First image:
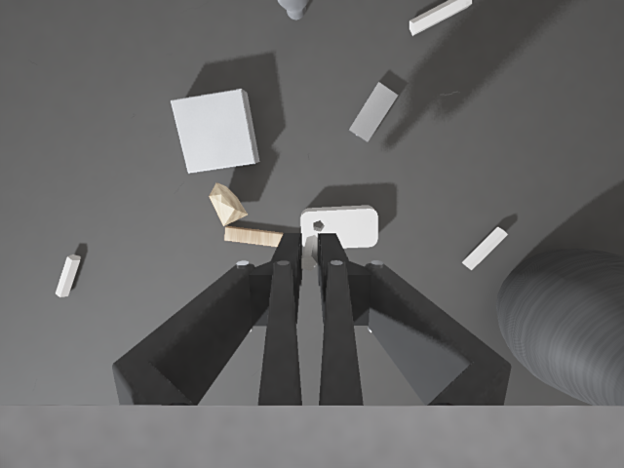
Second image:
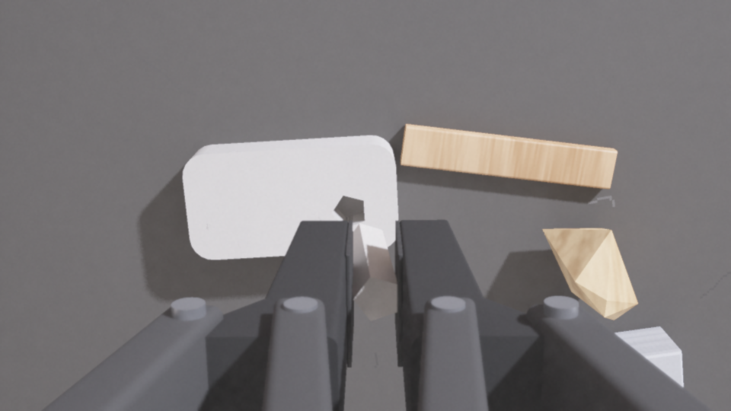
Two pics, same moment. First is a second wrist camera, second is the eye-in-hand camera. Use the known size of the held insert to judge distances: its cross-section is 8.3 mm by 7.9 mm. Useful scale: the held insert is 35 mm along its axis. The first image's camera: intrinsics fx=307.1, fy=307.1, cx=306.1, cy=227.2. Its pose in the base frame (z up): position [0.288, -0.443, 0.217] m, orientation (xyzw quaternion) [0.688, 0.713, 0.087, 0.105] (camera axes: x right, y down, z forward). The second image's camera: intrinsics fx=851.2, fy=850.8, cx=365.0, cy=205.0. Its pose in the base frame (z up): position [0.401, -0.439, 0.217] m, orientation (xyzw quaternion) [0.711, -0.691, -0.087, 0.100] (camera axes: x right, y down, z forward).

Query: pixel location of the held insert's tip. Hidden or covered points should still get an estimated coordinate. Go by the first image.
(312, 241)
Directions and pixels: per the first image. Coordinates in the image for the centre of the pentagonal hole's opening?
(318, 226)
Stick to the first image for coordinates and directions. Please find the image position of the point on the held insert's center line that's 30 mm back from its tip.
(309, 260)
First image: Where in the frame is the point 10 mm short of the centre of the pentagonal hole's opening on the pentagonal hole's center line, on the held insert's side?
(318, 230)
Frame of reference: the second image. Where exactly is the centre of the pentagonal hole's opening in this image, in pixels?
(349, 211)
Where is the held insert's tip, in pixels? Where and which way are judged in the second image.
(365, 241)
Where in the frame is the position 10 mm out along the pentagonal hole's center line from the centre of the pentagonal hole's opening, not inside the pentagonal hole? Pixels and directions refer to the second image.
(349, 222)
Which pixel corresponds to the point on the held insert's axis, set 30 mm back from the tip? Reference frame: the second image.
(376, 290)
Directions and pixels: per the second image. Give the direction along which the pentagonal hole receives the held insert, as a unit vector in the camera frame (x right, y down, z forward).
[-0.01, -0.26, 0.97]
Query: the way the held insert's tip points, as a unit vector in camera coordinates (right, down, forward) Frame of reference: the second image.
[-0.06, -0.25, 0.97]
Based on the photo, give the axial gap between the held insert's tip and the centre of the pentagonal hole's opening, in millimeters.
29 mm
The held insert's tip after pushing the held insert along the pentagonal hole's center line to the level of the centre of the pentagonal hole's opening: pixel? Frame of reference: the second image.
(364, 206)
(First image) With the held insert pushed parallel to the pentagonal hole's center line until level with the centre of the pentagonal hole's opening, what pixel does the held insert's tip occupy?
(313, 228)
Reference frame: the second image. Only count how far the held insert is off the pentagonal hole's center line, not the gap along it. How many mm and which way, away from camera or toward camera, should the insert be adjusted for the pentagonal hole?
1 mm away from the camera.
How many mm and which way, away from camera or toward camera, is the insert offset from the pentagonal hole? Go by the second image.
1 mm toward the camera.
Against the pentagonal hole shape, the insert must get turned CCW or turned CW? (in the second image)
CCW
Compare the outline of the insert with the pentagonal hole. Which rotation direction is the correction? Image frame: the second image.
Counterclockwise
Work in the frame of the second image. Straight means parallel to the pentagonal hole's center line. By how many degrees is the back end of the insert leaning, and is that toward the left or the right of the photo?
3°, toward the right.
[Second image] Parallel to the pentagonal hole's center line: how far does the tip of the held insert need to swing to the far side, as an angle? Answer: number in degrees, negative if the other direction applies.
0
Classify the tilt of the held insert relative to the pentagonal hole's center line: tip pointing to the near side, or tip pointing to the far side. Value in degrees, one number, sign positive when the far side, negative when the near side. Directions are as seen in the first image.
0
